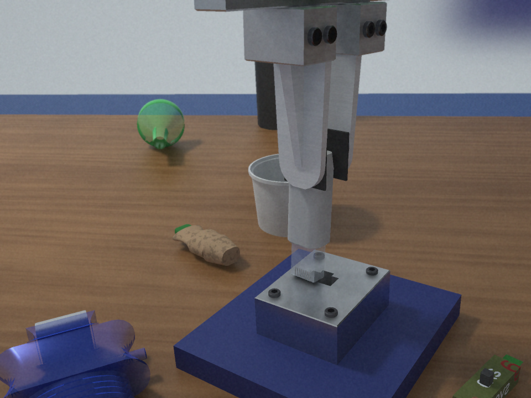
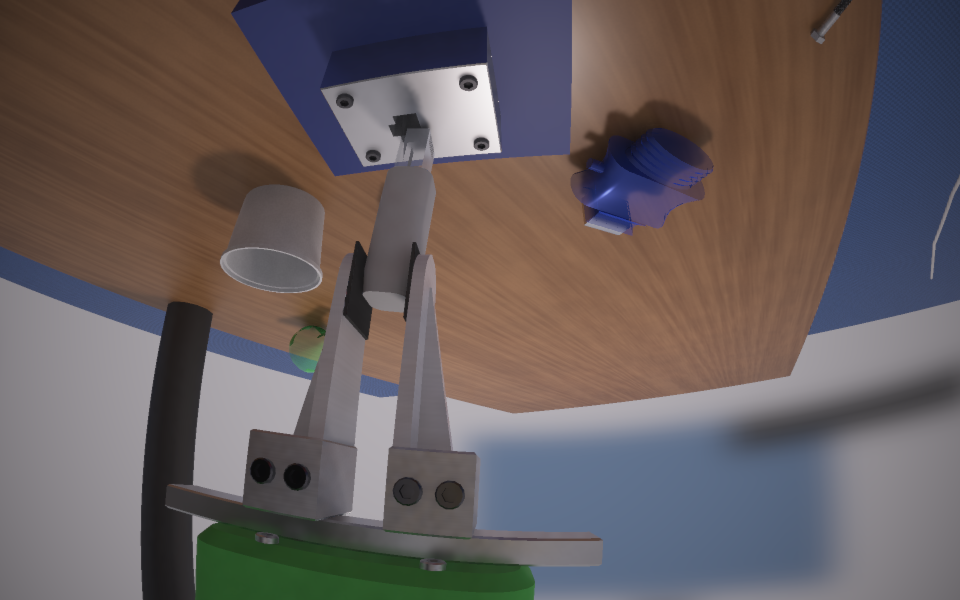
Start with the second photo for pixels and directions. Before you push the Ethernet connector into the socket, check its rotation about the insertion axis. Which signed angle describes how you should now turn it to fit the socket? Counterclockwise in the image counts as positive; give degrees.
+6°

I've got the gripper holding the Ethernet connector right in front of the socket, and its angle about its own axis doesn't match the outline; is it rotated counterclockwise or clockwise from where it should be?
It's rotated 6° clockwise from where it should be.

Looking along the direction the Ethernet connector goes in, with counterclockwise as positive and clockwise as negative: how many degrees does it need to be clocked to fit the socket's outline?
6°

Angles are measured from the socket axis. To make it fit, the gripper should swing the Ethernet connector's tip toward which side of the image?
Left

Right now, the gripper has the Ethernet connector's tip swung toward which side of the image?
Right

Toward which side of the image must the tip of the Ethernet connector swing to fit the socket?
Left

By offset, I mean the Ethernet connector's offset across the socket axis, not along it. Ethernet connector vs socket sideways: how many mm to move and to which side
3.9 mm, left

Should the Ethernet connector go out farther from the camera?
No

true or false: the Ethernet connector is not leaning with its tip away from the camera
true
